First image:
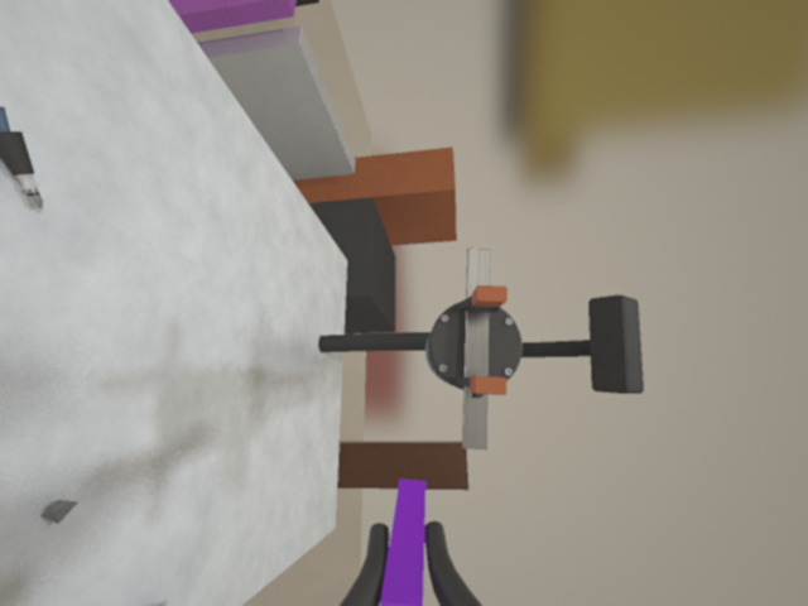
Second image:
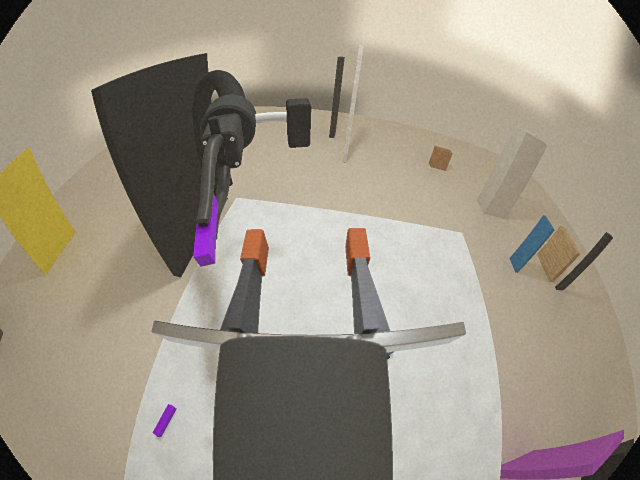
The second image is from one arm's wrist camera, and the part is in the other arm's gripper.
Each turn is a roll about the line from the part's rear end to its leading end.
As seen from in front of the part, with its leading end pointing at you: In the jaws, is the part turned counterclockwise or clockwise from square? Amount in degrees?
Counterclockwise, 4°
